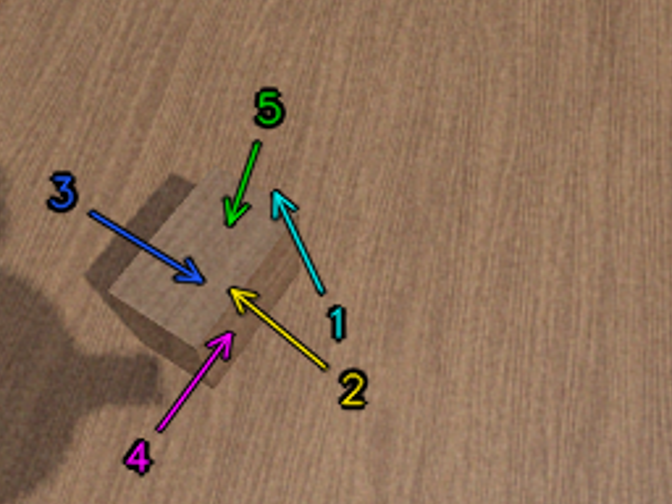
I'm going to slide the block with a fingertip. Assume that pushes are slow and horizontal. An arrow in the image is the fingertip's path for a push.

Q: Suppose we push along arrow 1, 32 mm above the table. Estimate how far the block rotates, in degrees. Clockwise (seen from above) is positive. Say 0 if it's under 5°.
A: -29
